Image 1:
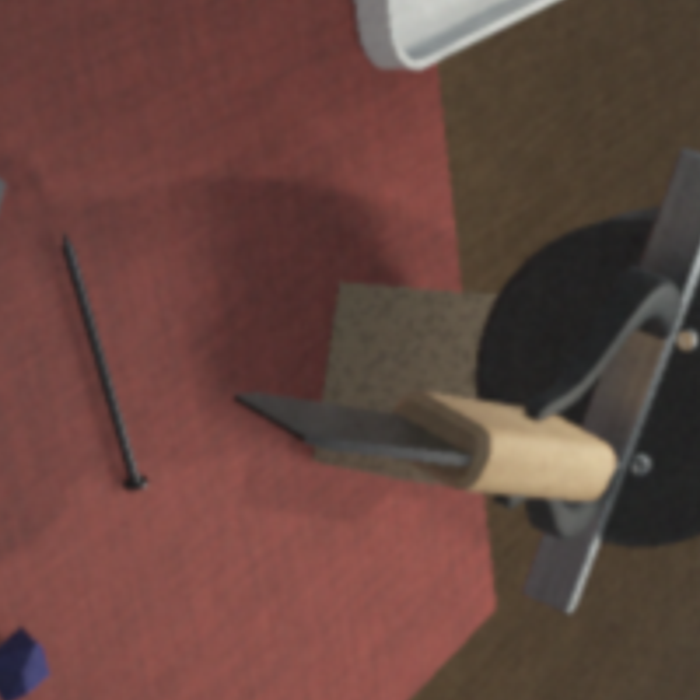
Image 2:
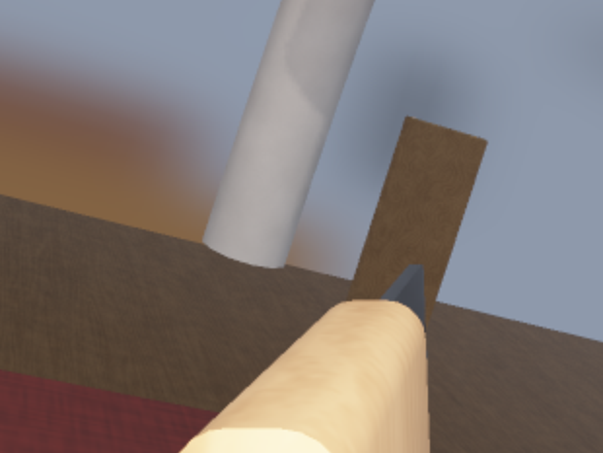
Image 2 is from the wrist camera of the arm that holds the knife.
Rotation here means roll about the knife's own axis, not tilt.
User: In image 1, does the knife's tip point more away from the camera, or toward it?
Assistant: toward
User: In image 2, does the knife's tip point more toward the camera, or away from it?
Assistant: away
